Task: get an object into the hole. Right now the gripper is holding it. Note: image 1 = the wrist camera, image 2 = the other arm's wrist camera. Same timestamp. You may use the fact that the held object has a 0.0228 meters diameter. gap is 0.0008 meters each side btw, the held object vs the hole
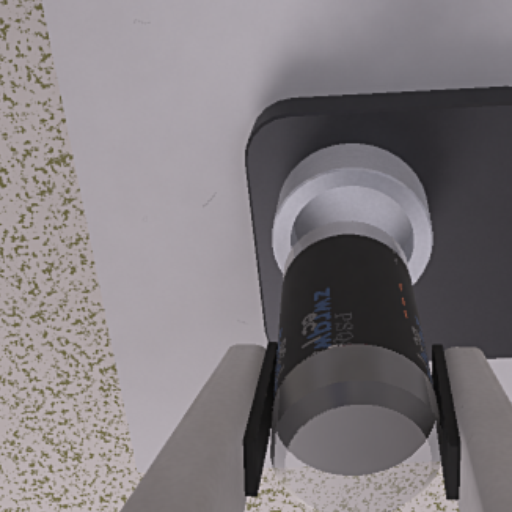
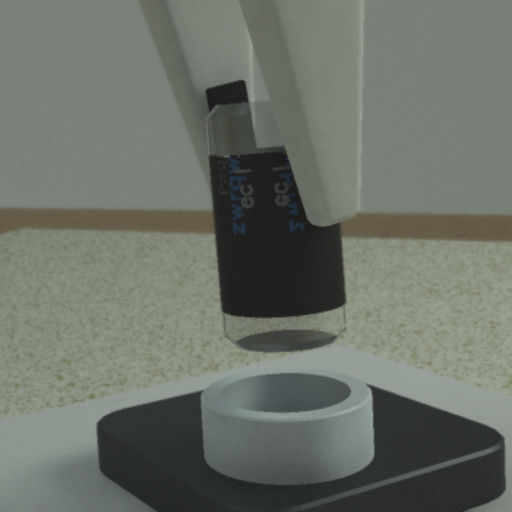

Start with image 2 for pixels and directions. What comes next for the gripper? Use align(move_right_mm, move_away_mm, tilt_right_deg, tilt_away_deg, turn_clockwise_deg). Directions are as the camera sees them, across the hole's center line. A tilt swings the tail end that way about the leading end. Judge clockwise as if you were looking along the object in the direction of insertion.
align(-0.6, 1.0, 2, -2, 0)
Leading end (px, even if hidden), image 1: (345, 270)
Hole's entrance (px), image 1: (352, 241)
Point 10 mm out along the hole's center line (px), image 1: (352, 270)
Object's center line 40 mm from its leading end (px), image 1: (356, 436)
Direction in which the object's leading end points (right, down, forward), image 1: [-0.04, -0.34, 0.94]
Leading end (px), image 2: (285, 340)
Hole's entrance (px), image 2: (285, 391)
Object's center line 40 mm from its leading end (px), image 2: (269, 125)
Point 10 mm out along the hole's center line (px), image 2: (282, 340)
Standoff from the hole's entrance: 10.2 mm
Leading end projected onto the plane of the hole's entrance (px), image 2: (288, 393)
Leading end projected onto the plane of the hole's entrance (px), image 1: (346, 241)
